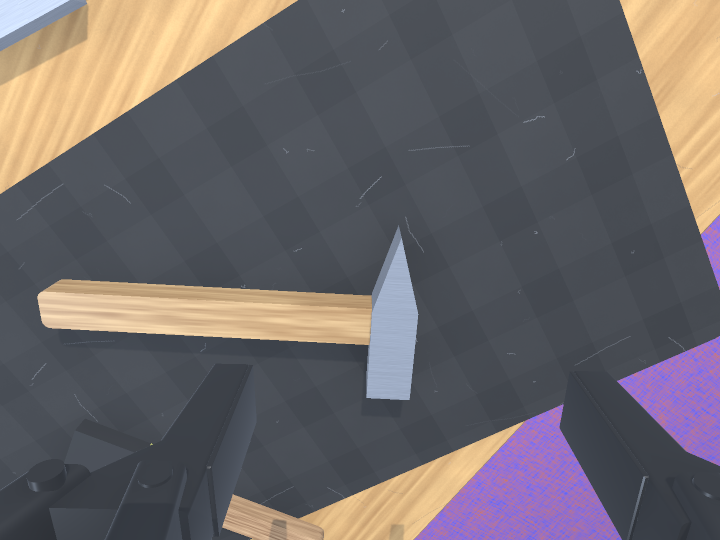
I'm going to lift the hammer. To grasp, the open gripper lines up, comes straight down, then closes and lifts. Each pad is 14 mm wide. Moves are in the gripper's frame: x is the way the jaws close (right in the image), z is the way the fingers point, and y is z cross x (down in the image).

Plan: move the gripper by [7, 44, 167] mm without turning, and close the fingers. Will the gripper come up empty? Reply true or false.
false

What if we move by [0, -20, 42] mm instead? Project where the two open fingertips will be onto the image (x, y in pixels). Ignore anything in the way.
[283, 243] and [518, 248]

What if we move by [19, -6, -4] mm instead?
[345, 379] and [671, 386]
